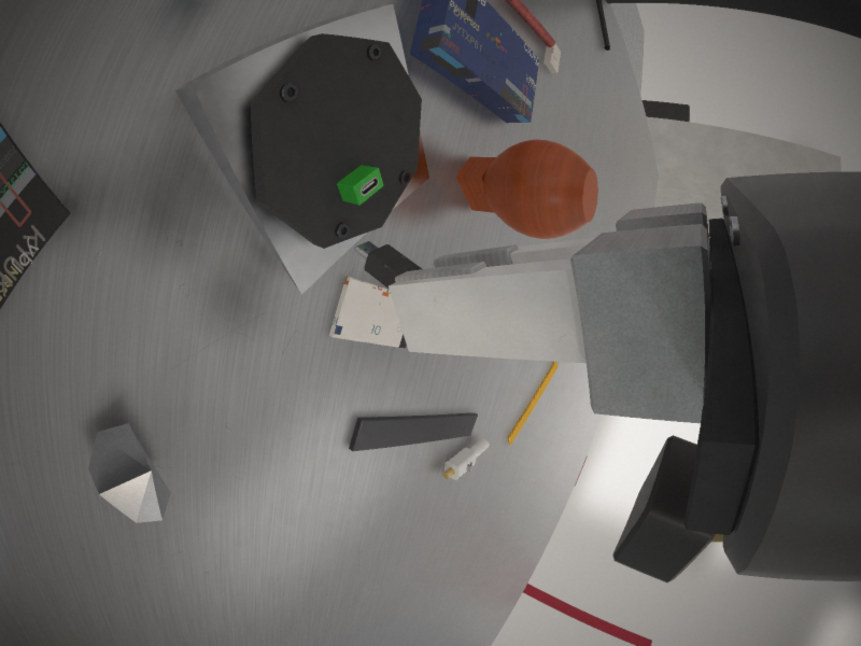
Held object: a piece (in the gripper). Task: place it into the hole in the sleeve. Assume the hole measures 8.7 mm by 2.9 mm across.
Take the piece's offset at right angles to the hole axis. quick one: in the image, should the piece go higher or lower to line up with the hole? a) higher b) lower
a

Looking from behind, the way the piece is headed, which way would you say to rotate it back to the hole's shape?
Counterclockwise.

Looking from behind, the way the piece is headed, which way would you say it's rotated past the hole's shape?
Clockwise.

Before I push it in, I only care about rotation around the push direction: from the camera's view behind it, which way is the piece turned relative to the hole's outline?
Clockwise

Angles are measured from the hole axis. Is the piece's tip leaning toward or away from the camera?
It's leaning toward the camera.

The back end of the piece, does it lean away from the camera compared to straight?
Yes

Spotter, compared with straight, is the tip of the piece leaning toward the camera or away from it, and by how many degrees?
Toward the camera, 11°

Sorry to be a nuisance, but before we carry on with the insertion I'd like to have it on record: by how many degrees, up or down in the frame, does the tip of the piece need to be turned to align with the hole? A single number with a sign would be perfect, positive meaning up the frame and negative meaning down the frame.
-16°

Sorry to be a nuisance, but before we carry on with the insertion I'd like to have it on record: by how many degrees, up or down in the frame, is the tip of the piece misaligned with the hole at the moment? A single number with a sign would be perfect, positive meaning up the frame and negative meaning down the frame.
+16°

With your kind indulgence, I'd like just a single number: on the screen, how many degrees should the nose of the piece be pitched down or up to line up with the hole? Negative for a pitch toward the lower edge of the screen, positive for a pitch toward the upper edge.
-16°

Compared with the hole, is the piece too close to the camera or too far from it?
Too close

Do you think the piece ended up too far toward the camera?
Yes
